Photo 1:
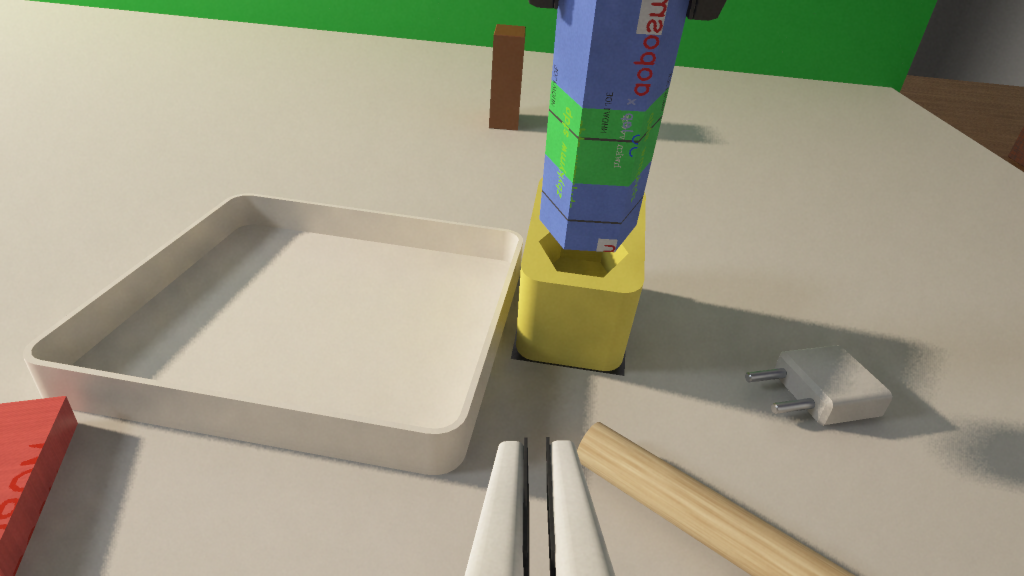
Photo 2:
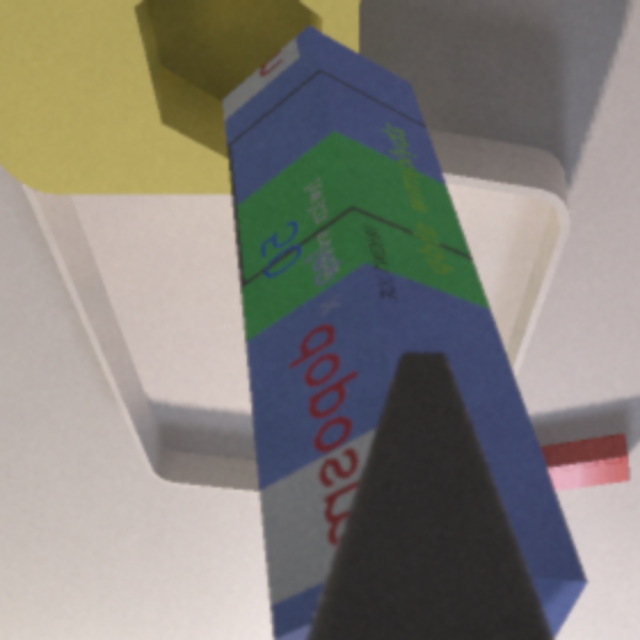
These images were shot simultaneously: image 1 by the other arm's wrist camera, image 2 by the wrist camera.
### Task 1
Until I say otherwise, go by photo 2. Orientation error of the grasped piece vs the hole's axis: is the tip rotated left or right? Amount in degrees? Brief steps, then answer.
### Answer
Tip at (325, 148)
50 mm back along its center line: (370, 354)
If it were straight, that would be at (370, 354)
The difference has a component of 0.0 px left
At about 7.19 px/mm, that's 0.0 / 7.19 = 0.0 mm
Its back end leans asin(0.0 / 50) = 0° that way
So: 0°
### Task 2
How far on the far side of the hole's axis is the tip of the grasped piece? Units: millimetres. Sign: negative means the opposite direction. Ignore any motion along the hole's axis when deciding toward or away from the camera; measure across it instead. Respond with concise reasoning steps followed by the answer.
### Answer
Photo 2: tip at (325, 148), hole at (238, 72)
Photo 1: tip at (587, 222), hole at (583, 247)
Let g be the gap along the axis, d the offset away from photo 2's camera, and s the offset to the right in photo 2
s ≈ 13.2 mm
In photo 2 it looks 10.0 mm out along the axis: 0.41 g + 0.91 d - 0.1 s = 10.0
In photo 1 it looks 9.2 mm out along the axis: 0.74 g - 0.08 d - 0.66 s = 9.2
Solving: g = 24.4 mm, d = 1.5 mm
So: 1.5
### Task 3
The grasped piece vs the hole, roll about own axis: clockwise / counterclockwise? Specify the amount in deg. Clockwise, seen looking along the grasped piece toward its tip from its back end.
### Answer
6° counterclockwise
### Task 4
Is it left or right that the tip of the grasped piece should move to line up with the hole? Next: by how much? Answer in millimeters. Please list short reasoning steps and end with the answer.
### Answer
Tip at (325, 148), hole at (238, 72)
Gap along the axis ≈ 24.3 mm
Pushed straight in, it lands at (309, 76)
Its miss has a component of 70.0 px right
Scale that way ≈ 5.31 px/mm
Offset = 70.0 / 5.31 = 13.2 mm
So: 13.2 mm left
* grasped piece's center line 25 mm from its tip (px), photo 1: (597, 164)
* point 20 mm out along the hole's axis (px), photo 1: (589, 208)
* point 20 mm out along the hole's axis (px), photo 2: (245, 132)
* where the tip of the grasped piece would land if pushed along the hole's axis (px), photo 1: (580, 269)
